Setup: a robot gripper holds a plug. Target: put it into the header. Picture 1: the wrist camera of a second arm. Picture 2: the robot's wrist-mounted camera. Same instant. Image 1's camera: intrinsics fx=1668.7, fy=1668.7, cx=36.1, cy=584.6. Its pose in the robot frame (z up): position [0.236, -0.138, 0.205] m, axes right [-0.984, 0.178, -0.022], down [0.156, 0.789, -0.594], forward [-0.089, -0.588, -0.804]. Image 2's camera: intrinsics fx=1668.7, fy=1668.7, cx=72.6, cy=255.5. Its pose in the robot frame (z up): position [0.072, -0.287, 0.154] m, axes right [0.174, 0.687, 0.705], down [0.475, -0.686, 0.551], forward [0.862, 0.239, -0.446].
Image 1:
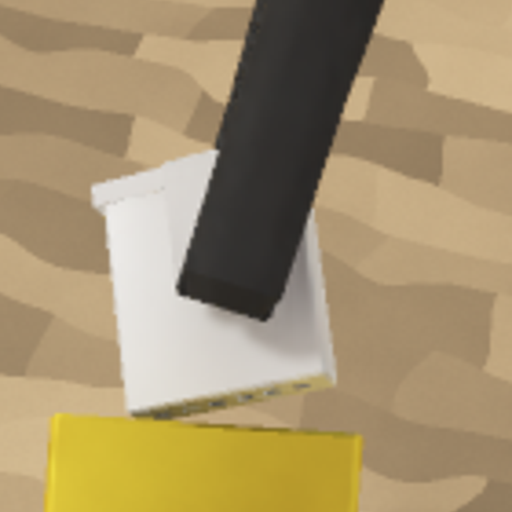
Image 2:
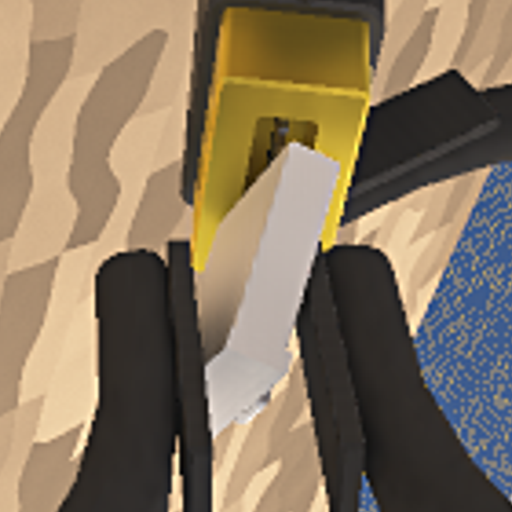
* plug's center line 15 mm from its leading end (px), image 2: (234, 333)
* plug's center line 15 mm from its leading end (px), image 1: (211, 239)
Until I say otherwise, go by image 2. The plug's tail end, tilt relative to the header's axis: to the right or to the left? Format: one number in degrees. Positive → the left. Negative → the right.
13
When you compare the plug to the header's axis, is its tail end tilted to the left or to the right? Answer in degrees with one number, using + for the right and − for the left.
-13
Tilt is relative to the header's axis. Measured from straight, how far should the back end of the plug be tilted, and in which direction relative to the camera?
10°, toward the camera
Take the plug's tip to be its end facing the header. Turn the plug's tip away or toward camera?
away
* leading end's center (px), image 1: (231, 400)
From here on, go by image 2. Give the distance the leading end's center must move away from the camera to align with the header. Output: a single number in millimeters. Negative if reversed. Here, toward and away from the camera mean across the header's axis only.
2
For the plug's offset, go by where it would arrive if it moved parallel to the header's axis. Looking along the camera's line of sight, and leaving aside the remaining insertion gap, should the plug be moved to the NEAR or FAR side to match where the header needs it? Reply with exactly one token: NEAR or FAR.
FAR
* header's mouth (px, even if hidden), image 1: (206, 427)
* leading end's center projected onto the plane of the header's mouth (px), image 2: (278, 175)
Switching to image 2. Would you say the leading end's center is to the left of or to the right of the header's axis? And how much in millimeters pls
0 mm
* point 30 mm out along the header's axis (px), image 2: (262, 458)
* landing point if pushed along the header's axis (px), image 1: (229, 428)
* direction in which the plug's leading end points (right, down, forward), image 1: [0.10, 0.98, -0.17]
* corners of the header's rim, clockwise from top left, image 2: (257, 115), (319, 122), (289, 258), (231, 251)
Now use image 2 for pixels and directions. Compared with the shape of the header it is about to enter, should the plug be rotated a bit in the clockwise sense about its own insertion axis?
No
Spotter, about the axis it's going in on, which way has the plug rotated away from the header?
Clockwise
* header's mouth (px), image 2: (273, 190)
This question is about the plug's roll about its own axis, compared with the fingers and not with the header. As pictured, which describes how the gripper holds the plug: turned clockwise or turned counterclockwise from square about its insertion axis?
It's held turned clockwise from square.
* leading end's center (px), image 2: (277, 194)
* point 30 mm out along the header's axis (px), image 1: (232, 83)
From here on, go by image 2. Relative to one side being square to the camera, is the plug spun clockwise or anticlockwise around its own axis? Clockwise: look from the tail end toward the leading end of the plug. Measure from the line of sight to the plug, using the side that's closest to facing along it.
clockwise
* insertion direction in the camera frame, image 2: [0.11, -0.75, 0.65]
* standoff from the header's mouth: 2 mm
